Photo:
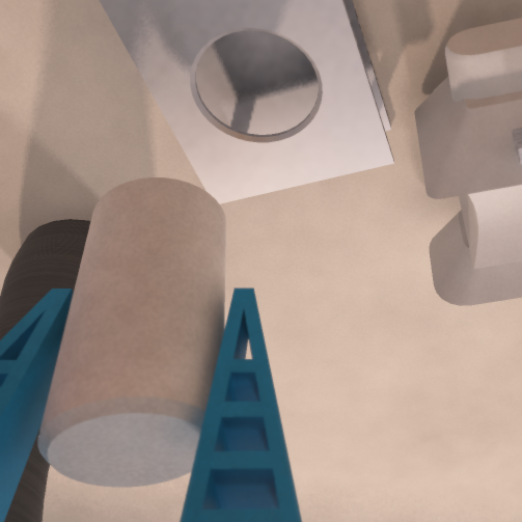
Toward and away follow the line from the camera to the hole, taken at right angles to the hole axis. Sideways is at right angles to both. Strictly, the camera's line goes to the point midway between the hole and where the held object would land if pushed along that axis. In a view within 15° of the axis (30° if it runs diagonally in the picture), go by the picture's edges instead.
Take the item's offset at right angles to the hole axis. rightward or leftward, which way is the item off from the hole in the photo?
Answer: leftward
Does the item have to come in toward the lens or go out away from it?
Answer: in
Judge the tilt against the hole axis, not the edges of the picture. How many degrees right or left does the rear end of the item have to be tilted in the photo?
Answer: 8.9° left.
